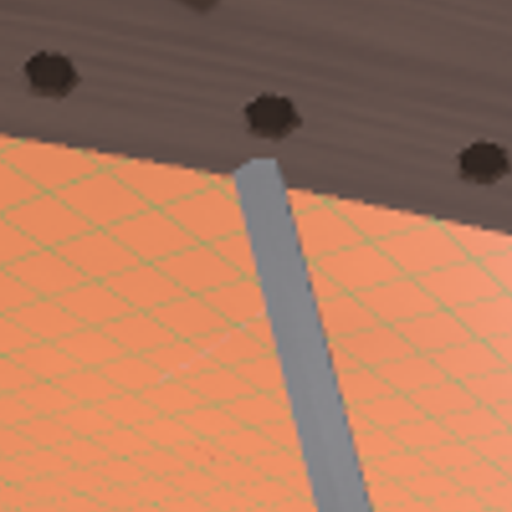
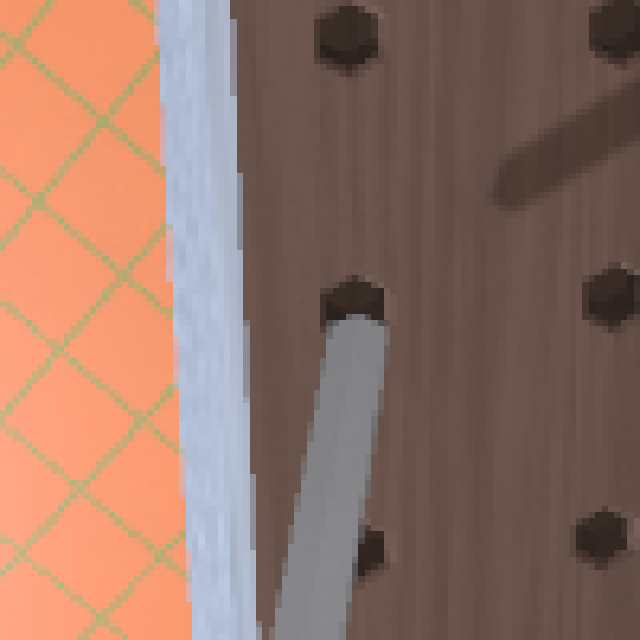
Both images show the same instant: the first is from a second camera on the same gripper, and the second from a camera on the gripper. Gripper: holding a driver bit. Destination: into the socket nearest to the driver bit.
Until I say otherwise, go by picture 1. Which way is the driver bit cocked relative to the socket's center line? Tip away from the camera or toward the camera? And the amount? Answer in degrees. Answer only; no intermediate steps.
14° toward
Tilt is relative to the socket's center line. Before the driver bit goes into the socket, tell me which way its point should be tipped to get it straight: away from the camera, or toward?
Away
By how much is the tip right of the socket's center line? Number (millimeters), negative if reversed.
-0.9
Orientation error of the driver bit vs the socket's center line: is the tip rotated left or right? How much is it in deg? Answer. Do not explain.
16° left
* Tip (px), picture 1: (256, 170)
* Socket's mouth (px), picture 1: (270, 116)
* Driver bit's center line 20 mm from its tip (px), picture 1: (304, 355)
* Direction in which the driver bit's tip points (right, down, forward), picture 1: [-0.24, -0.92, 0.31]
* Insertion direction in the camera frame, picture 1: [0.00, -0.83, 0.56]
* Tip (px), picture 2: (359, 336)
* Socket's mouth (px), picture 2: (356, 309)
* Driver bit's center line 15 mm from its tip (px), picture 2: (336, 476)
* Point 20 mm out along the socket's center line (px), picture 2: (378, 413)
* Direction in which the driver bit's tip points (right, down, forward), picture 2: [0.15, -0.61, 0.78]
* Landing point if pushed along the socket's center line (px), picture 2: (352, 299)
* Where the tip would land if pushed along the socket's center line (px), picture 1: (260, 117)
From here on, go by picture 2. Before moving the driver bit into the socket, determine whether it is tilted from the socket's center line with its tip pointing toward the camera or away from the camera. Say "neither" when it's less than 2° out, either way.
Toward
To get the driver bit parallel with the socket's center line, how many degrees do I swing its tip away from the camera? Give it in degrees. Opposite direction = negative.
16
